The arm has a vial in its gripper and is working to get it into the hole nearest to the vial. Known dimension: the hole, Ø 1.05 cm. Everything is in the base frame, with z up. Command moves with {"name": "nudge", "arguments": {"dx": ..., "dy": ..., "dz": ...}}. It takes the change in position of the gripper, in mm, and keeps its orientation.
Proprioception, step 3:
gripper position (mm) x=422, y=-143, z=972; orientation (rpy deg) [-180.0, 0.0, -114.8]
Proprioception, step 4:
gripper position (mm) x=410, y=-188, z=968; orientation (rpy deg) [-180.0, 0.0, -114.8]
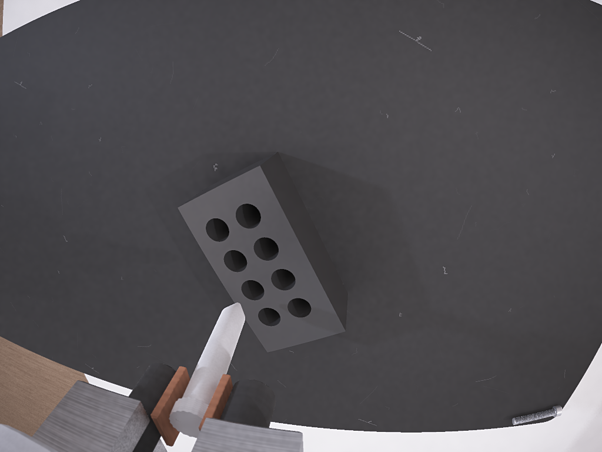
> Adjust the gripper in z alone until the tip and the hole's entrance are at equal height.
{"name": "nudge", "arguments": {"dx": 0, "dy": 0, "dz": -10}}
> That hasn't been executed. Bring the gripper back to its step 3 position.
{"name": "nudge", "arguments": {"dx": 12, "dy": 45, "dz": 4}}
